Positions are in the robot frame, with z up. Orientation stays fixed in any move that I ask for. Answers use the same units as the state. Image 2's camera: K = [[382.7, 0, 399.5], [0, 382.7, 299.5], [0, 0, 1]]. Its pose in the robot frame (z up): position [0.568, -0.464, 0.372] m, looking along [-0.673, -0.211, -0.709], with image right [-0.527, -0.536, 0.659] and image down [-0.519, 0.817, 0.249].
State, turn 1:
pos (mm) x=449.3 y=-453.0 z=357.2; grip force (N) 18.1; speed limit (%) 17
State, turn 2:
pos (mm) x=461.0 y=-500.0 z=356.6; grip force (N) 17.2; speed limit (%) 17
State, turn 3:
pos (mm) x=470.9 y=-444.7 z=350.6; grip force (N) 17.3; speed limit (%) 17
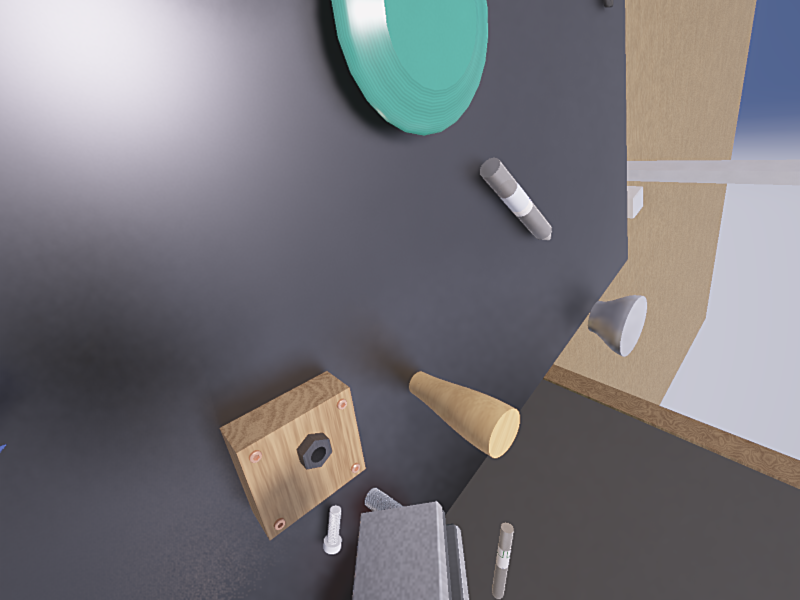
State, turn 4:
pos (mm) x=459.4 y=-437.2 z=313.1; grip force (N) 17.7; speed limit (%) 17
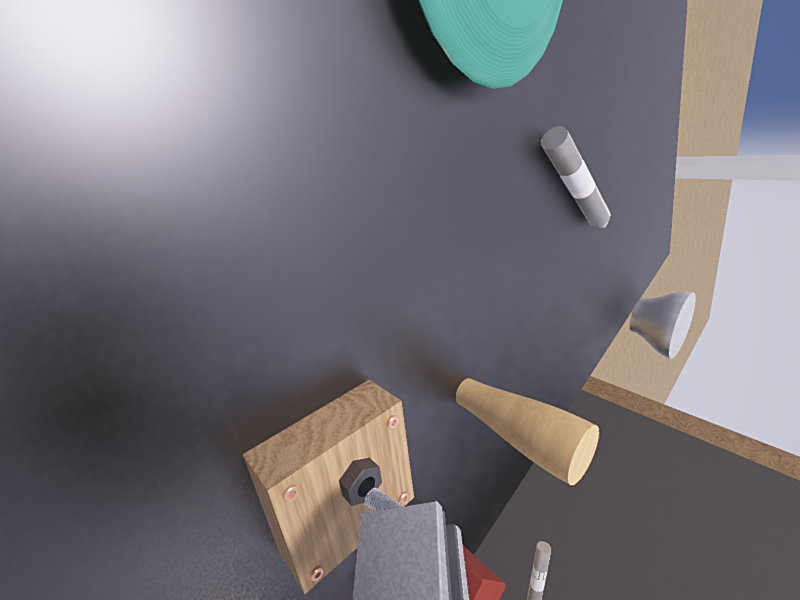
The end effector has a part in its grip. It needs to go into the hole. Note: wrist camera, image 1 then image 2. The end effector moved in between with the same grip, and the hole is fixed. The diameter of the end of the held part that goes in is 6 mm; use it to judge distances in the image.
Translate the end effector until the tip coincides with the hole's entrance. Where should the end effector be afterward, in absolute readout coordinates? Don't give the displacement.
x=458.0 y=-437.9 z=308.4
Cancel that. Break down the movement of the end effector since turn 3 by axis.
x=-11.5 y=7.5 z=-37.5
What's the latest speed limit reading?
17%
